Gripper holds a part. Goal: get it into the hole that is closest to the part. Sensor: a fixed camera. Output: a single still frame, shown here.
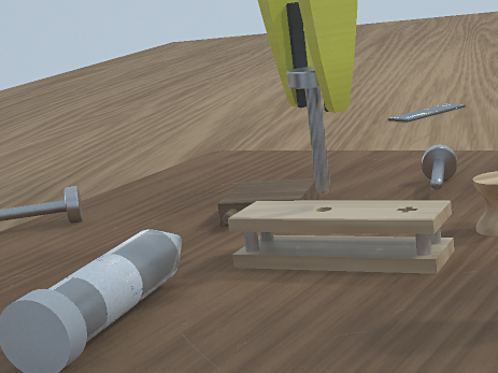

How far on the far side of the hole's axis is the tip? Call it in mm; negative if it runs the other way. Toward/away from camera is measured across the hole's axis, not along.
3
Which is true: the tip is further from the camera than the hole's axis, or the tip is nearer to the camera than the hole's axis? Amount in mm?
3 mm further
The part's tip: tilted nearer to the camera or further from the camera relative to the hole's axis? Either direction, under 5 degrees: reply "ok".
ok
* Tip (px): [323, 193]
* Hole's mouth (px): [323, 209]
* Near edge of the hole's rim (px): [324, 211]
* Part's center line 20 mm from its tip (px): [318, 138]
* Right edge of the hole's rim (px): [332, 208]
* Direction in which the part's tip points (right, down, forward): [0.10, 0.96, 0.25]
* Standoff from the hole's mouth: 5 mm
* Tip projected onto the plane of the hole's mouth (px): [325, 206]
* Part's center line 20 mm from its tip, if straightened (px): [318, 138]
